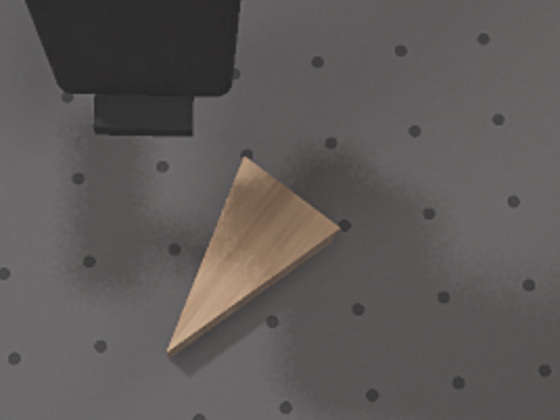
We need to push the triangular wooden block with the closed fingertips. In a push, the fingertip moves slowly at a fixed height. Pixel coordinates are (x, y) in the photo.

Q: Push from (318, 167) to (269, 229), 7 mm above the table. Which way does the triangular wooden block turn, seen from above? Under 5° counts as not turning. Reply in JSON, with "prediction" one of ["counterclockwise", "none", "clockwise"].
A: {"prediction": "none"}
